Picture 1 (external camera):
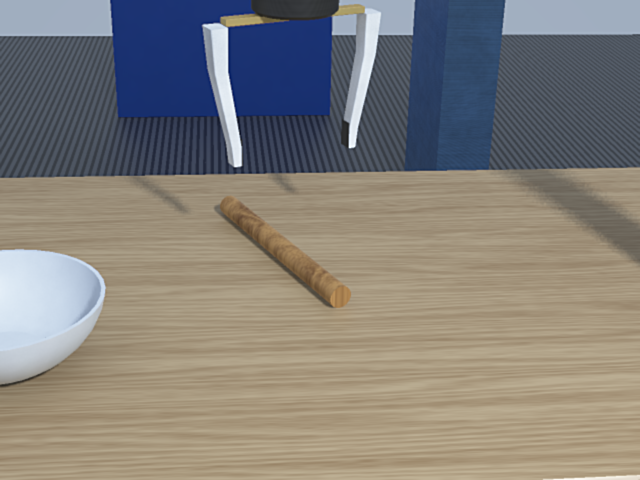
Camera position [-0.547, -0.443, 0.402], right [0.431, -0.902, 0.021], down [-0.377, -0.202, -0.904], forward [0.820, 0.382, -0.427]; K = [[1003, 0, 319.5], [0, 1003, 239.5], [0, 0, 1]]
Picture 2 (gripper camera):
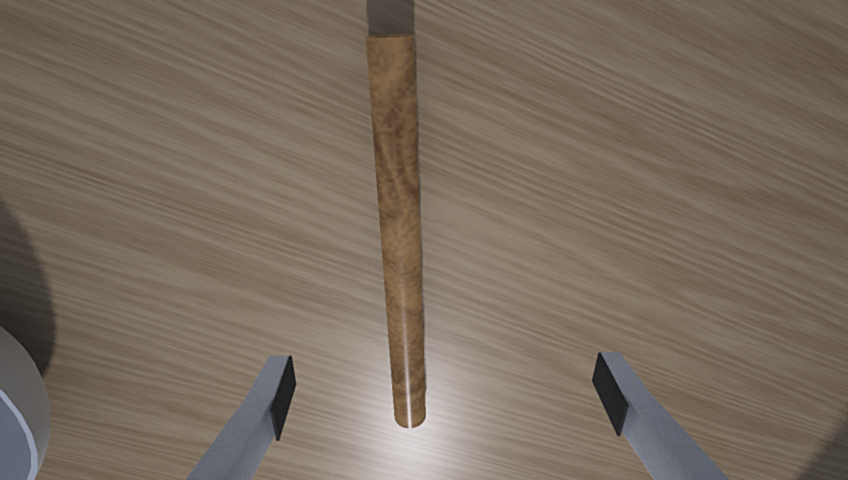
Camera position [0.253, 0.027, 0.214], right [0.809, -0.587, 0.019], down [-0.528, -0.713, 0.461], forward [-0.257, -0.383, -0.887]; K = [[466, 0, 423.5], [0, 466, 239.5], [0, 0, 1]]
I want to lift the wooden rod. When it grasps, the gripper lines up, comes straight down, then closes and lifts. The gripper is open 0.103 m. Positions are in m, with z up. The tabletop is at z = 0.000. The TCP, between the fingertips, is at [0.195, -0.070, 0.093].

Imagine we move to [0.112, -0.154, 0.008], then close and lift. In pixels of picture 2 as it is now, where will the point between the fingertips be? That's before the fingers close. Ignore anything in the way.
[404, 416]

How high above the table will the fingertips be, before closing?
0.008 m

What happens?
It's held firmly, and lifts cleanly.

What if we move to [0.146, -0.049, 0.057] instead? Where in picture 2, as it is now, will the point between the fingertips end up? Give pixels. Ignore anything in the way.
[316, 330]

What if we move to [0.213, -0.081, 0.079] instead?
[500, 336]

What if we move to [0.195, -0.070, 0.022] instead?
[437, 263]
